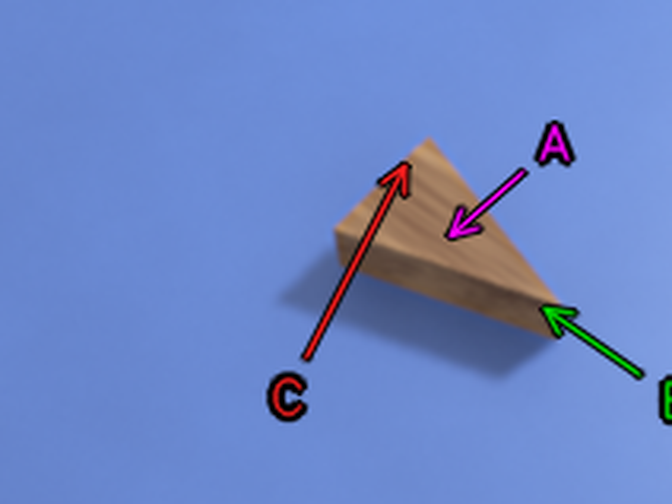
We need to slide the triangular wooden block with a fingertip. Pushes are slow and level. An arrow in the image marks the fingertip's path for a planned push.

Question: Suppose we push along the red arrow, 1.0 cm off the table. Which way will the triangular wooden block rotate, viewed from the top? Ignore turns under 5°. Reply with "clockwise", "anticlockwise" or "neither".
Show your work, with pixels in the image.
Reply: The push goes from [306, 357] to [404, 166].
In the image, it goes mostly up.
The center of mass is at [440, 240].
The push's line passes left of the center of mass.
Pushing up, left of the center of mass, turns it clockwise.
Answer: clockwise
